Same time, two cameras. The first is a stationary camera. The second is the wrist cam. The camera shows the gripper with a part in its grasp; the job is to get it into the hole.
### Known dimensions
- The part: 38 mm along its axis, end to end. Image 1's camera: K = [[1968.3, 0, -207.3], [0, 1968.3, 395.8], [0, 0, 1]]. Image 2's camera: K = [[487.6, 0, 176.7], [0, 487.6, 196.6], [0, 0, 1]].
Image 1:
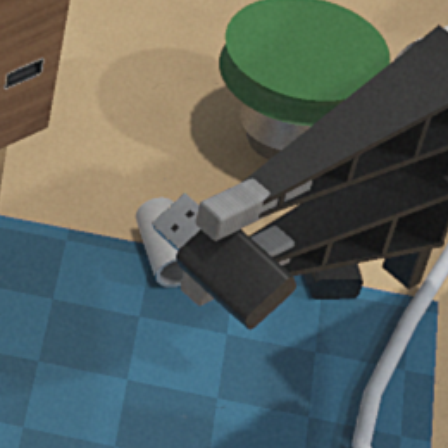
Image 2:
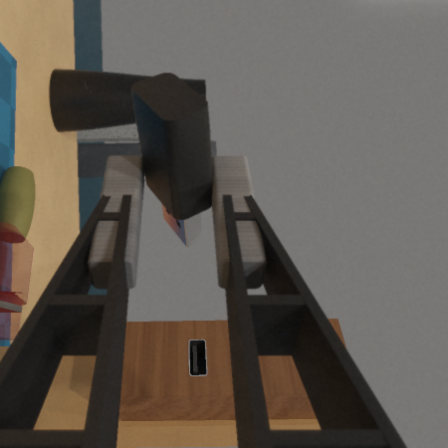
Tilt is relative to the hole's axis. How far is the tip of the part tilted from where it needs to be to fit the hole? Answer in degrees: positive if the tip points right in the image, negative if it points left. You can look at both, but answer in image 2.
+3°
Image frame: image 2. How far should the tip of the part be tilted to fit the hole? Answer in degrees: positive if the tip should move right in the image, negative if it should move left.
-3°
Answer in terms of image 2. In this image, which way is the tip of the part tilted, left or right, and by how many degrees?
Right, 3 degrees
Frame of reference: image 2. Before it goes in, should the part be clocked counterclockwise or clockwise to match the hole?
clockwise
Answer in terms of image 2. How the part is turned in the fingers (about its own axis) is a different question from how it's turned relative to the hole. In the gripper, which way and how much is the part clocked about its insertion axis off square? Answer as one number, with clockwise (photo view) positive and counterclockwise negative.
-30°
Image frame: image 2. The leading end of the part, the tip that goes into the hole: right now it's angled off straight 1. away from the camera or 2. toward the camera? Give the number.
1
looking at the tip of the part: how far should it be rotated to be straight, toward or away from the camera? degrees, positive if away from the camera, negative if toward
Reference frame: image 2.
-2°
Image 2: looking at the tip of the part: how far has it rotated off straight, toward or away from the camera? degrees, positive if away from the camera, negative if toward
+2°
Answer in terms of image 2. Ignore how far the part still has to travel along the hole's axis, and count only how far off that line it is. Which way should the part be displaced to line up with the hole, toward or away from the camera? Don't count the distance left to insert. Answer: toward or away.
away
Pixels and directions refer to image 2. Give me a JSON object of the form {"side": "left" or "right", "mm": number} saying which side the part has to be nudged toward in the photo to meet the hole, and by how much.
{"side": "right", "mm": 4}
